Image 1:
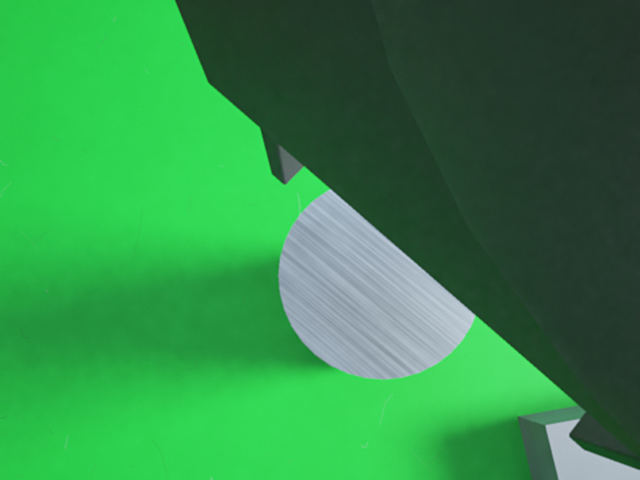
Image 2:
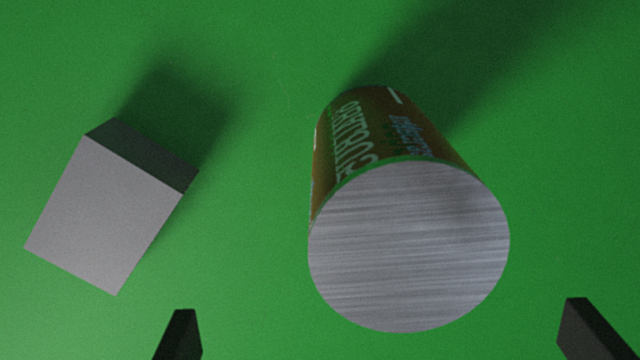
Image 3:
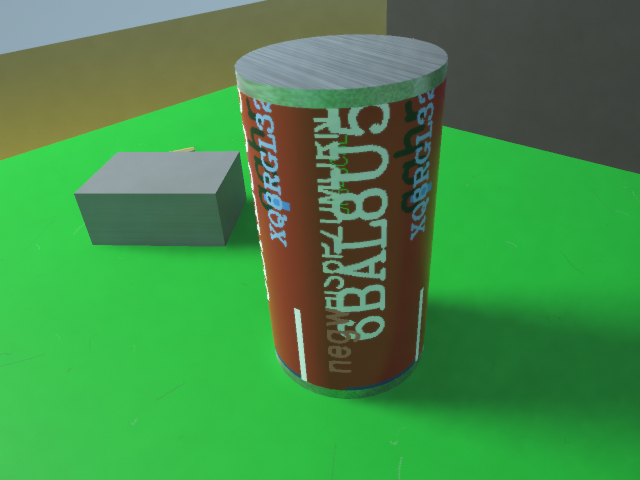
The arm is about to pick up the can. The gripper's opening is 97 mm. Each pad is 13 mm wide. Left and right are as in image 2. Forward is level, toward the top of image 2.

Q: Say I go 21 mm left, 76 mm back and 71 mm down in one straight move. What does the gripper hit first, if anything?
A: Nothing
